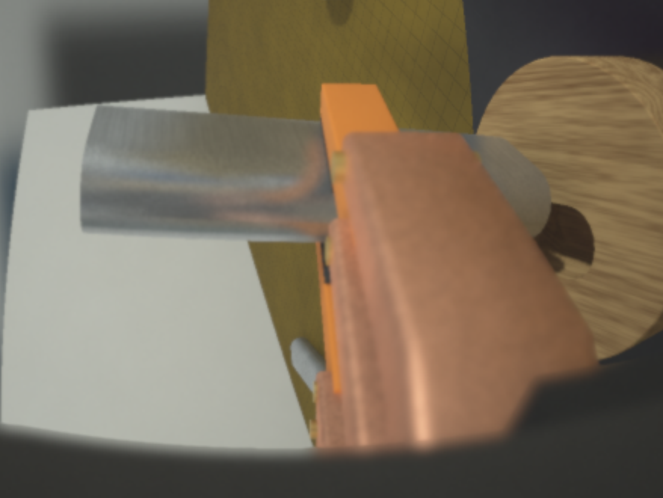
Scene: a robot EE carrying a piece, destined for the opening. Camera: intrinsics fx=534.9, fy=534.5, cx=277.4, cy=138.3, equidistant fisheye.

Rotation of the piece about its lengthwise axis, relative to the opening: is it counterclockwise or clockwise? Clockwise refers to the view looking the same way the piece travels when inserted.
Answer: clockwise

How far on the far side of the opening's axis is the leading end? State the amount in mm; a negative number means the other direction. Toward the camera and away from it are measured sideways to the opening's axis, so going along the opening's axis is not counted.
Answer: +0.3

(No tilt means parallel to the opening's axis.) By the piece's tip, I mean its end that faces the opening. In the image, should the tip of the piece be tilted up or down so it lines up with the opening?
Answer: up

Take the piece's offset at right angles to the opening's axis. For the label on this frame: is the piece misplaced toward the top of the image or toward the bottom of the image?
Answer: Top

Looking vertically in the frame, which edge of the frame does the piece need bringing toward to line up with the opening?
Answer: The bottom edge

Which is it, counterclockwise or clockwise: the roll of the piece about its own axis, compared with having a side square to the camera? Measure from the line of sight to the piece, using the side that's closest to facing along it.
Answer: clockwise
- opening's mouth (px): [546, 237]
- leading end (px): [510, 185]
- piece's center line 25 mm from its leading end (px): [440, 183]
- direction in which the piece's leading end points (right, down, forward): [0.97, 0.07, 0.24]
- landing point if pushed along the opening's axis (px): [535, 181]
